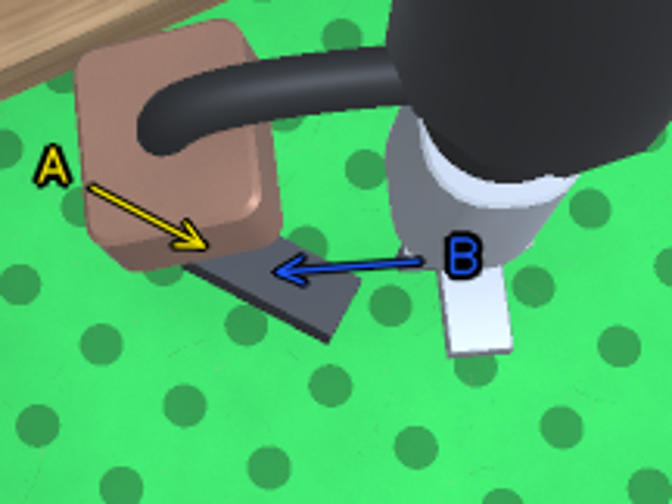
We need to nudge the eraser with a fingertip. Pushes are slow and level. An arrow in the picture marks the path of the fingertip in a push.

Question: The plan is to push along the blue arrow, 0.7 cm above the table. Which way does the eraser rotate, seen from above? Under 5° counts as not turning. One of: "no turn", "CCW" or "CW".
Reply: CW
